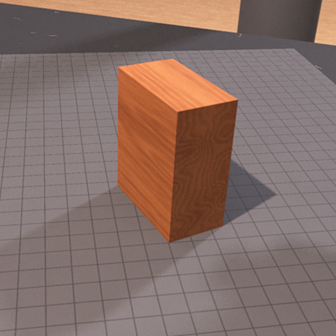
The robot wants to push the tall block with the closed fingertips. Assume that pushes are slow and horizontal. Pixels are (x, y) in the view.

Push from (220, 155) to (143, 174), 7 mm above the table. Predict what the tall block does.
It slides, and turns counterclockwise by about 30° (seen from above).
